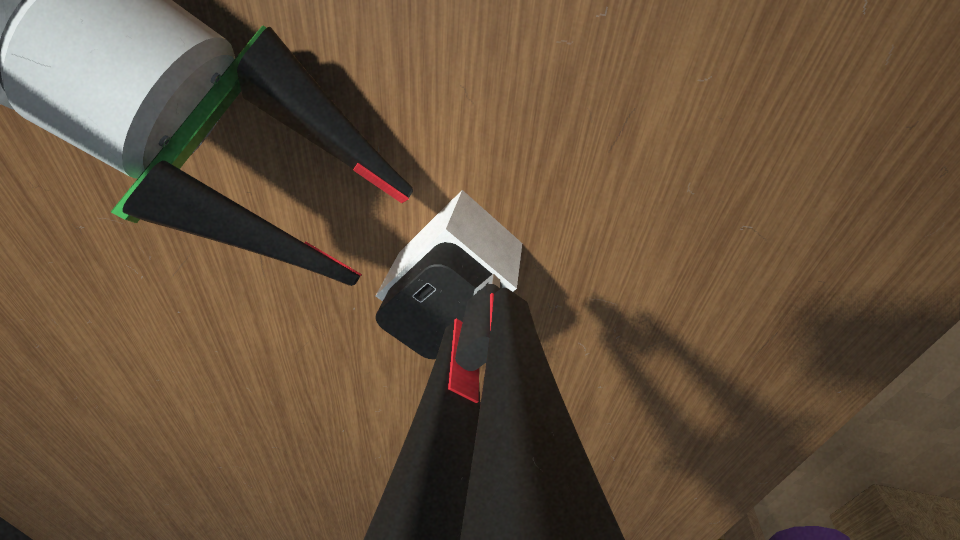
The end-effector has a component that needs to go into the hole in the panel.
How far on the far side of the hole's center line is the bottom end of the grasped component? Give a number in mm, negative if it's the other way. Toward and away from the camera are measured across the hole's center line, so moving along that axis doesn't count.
-26.0

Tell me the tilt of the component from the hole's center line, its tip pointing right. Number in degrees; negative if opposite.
-0.7

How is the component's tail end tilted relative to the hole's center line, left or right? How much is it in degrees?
Right, 0.7°

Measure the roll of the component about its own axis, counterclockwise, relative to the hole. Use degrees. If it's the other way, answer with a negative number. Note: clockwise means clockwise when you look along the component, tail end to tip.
-1.4

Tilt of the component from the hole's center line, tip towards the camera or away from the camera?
Away

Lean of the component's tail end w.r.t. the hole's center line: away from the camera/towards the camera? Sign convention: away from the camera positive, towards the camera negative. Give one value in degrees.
-9.7
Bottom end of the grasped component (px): x=487, y=284
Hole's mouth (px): x=424, y=292
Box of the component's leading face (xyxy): [474, 273, 500, 296]
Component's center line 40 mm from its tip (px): x=479, y=340
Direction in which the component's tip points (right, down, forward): [0.09, -0.46, 0.89]
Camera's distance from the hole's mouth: 20.5 cm
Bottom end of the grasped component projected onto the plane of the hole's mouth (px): x=490, y=269
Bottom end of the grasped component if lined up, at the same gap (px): x=418, y=307
